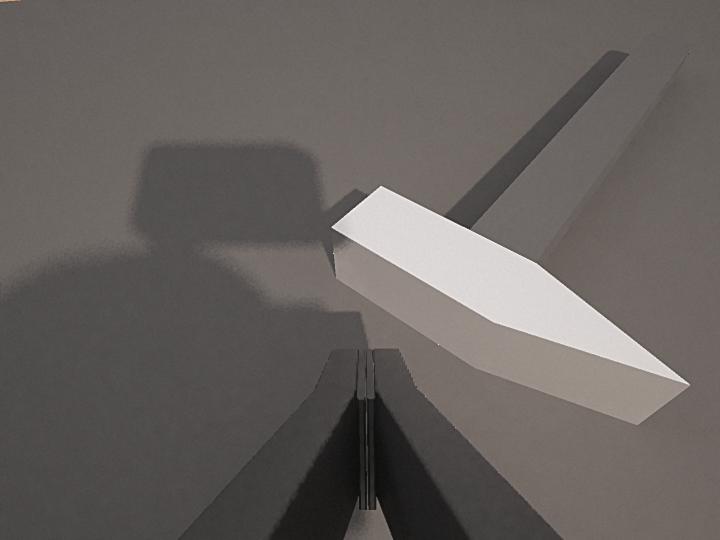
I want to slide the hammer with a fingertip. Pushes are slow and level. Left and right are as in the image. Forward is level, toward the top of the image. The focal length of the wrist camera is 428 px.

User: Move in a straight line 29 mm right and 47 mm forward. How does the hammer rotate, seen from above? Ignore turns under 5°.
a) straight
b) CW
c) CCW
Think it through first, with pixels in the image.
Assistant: The push goes from (366, 395) to (456, 251).
In the image, it goes mostly up.
The center of mass is at (479, 265). Projected to the push's height, it's at (482, 256).
The push's line passes left of the center of mass.
Pushing up, left of the center of mass, turns it clockwise.
Answer: b
